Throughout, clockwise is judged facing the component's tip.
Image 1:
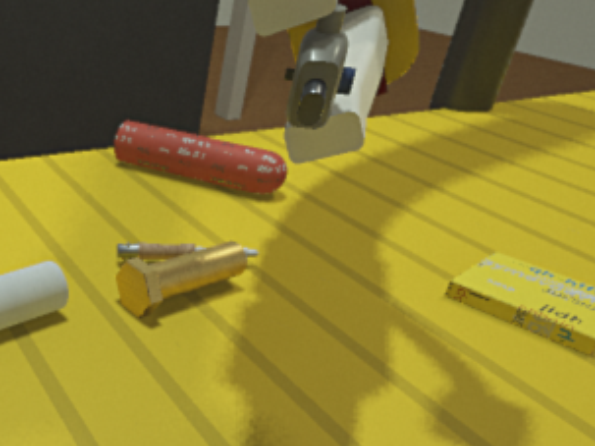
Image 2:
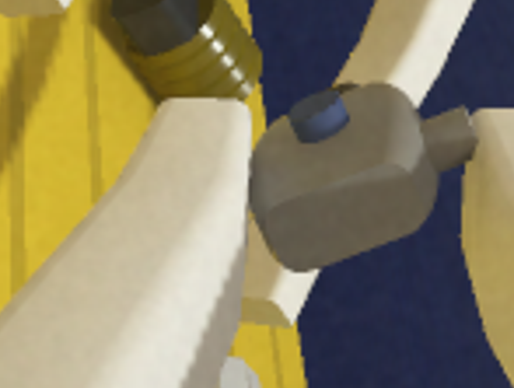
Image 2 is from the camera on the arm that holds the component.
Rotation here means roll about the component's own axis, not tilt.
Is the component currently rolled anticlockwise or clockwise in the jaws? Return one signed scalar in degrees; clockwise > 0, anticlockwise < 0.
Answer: +24

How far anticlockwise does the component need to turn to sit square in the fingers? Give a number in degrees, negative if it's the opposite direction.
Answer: +24
